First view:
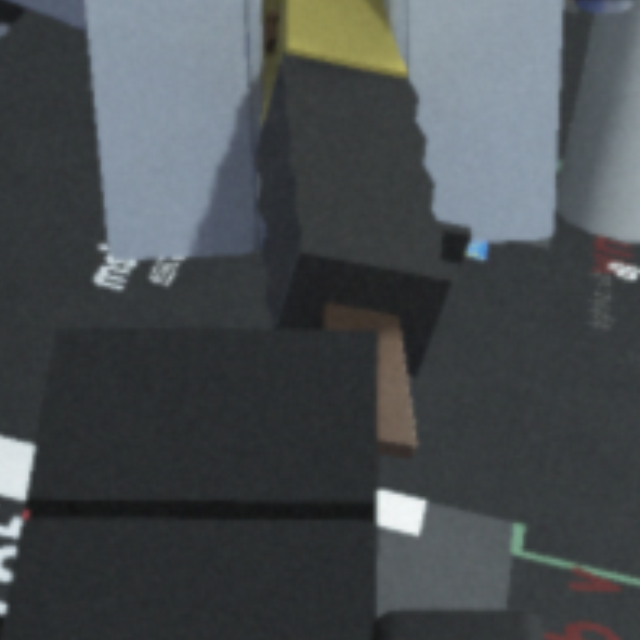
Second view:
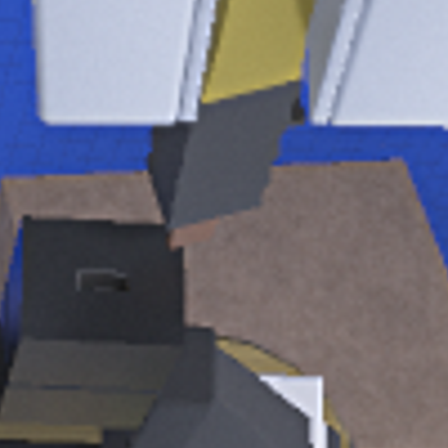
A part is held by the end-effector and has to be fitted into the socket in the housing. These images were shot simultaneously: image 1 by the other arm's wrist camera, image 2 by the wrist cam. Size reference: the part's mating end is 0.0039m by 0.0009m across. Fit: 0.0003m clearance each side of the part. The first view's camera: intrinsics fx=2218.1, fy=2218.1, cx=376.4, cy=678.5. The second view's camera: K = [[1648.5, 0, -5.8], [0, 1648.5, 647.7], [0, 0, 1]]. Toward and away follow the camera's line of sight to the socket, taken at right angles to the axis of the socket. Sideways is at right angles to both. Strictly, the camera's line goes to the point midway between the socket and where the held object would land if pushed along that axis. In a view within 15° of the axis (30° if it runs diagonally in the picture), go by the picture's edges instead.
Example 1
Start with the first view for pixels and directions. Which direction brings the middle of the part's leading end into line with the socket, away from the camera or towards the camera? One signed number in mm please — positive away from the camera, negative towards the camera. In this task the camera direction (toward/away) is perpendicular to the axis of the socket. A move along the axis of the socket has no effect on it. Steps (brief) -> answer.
The first view: tip at (376, 446), socket at (223, 426)
The second view: tip at (188, 239), socket at (103, 280)
Let g be the gap along the axis, d the offset away from the first view's camera, and s the offset to the right in the first view
s ≈ 7.2 mm
In the first view it looks -0.2 mm out along the axis: 0.65 g - 0.76 d + 0.04 s = -0.2
In the second view it looks 5.9 mm out along the axis: 0.42 g + 0.83 d + 0.37 s = 5.9
Solving: g = 2.4 mm, d = 2.7 mm
So: -2.7
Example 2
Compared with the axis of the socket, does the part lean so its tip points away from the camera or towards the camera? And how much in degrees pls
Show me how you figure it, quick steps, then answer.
Tip at (376, 446)
30 mm back along its center line: (332, 107)
If it were straight, that would be at (383, 100)
The difference has a component of 9.2 px away from the camera
At about 15.24 px/mm, that's 9.2 / 15.24 = 0.6 mm
Its tail end leans asin(0.6 / 30) = 1° that way, so its tip points towards the camera
So: Towards, 1 deg
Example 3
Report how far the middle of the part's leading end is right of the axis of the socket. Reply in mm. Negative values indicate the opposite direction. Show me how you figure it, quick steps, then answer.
Tip at (376, 446), socket at (223, 426)
Gap along the axis ≈ 2.3 mm
Pushed straight in, it lands at (375, 478)
Its miss has a component of 155.1 px right
Scale that way ≈ 21.44 px/mm
Offset = 155.1 / 21.44 = 7.2 mm
So: 7.2
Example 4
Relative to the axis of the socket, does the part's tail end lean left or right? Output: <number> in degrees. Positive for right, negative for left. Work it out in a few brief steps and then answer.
Tip at (376, 446)
30 mm back along its center line: (332, 107)
If it were straight, that would be at (383, 100)
The difference has a component of 50.1 px left
At about 17.49 px/mm, that's 50.1 / 17.49 = 2.9 mm
Its tail end leans asin(2.9 / 30) = 6° that way, so its tip points right
So: -6
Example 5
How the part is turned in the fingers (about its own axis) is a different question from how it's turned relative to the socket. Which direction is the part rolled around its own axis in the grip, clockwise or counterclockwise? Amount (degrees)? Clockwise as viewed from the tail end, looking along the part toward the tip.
Counterclockwise, 16 deg
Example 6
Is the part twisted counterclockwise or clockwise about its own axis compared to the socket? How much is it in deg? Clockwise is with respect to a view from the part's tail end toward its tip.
Counterclockwise, 16 deg
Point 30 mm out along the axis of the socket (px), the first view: (256, 72)
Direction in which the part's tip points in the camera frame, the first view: [0.08, 0.72, -0.69]
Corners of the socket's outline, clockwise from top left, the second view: (78, 271), (129, 274), (129, 290), (77, 287)
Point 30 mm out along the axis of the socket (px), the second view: (172, 108)
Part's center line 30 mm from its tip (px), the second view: (238, 47)
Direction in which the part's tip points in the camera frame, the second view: [0.00, 0.19, 0.98]
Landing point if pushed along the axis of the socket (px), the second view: (183, 250)
